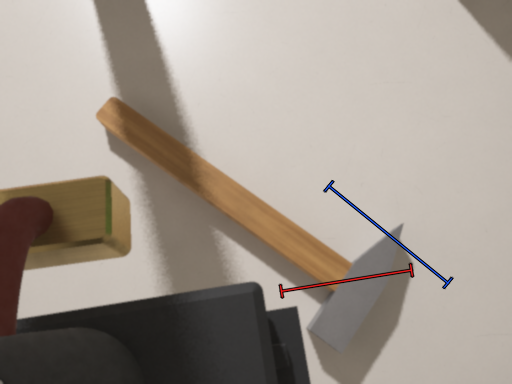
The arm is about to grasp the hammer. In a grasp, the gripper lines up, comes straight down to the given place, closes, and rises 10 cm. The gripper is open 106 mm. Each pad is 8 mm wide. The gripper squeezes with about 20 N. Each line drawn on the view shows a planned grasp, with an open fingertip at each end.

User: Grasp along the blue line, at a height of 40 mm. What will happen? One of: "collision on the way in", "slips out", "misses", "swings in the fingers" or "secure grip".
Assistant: misses
